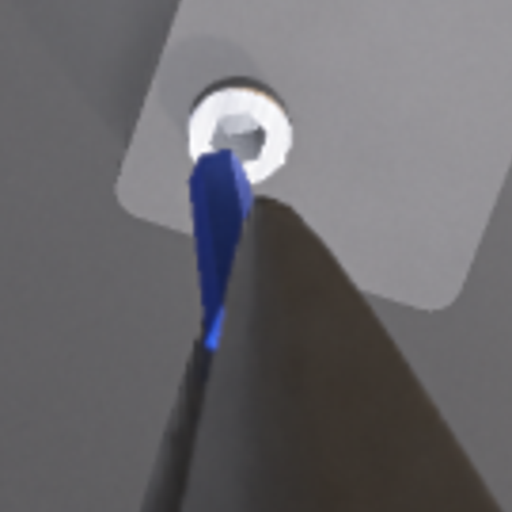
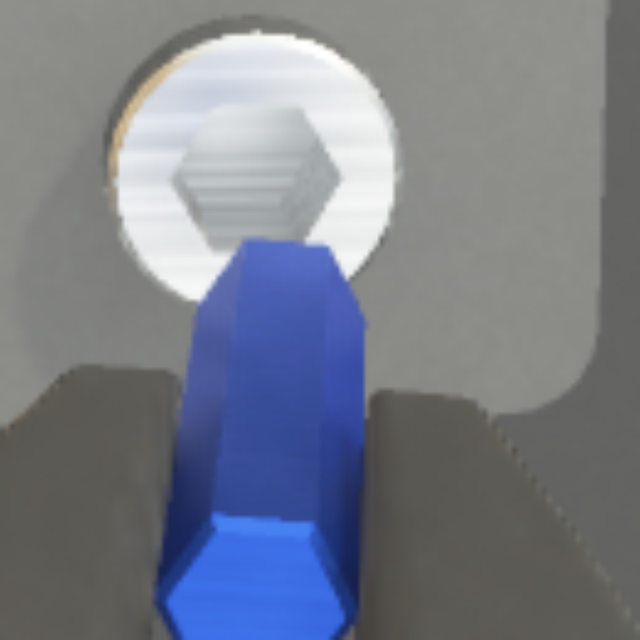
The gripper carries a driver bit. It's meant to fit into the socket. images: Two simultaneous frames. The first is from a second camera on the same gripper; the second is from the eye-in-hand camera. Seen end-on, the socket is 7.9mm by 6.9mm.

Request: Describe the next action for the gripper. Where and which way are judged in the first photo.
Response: Swing the driver bit's rear end 4 degrees to the left and 6 degrees away from the viewer, pivoting on its tip. Turn it 4 degrees anticlockwise, as seen from its rear end. Shift the driver bit 2.6 mm to the right and 0.8 mm away from the viewer. Then slide it straight in.
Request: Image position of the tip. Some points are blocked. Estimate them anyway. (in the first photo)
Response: (217, 174)
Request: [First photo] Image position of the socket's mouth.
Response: (238, 138)
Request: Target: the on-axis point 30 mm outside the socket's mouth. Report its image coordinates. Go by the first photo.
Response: (240, 266)
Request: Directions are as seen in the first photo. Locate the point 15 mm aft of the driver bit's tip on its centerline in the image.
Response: (226, 227)
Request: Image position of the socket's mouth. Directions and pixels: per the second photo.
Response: (256, 179)
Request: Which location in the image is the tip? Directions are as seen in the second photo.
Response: (281, 309)
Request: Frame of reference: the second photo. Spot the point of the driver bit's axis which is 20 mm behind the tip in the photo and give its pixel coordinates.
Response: (270, 443)
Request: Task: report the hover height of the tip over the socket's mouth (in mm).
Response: 11.1
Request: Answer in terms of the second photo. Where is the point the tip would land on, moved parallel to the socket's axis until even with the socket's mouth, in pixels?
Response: (257, 237)
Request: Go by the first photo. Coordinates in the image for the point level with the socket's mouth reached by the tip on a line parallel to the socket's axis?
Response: (218, 132)
